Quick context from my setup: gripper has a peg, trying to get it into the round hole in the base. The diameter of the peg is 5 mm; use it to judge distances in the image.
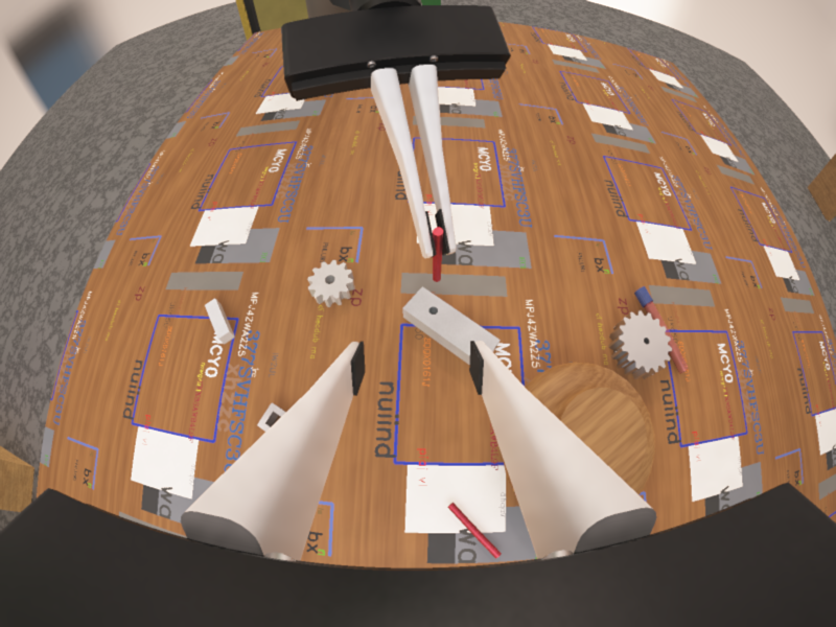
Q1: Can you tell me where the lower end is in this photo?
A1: [436, 278]
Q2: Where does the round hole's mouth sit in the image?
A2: [433, 310]
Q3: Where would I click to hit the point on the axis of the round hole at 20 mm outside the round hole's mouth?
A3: [434, 296]
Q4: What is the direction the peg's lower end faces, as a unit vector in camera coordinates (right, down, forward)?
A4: [0.03, 0.39, 0.92]
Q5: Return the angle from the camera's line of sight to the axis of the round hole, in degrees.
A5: 27
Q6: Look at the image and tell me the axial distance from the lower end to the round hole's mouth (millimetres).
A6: 42.6
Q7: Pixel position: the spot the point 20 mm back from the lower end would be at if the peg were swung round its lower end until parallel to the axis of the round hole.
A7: [438, 259]
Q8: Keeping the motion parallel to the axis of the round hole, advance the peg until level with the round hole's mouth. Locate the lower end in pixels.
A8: [433, 310]
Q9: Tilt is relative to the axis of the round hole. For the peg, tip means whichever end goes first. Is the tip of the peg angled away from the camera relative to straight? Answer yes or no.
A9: yes
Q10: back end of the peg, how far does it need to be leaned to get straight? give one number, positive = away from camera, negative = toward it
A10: +3°
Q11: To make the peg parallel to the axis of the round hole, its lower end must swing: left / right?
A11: left
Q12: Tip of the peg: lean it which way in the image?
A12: Left
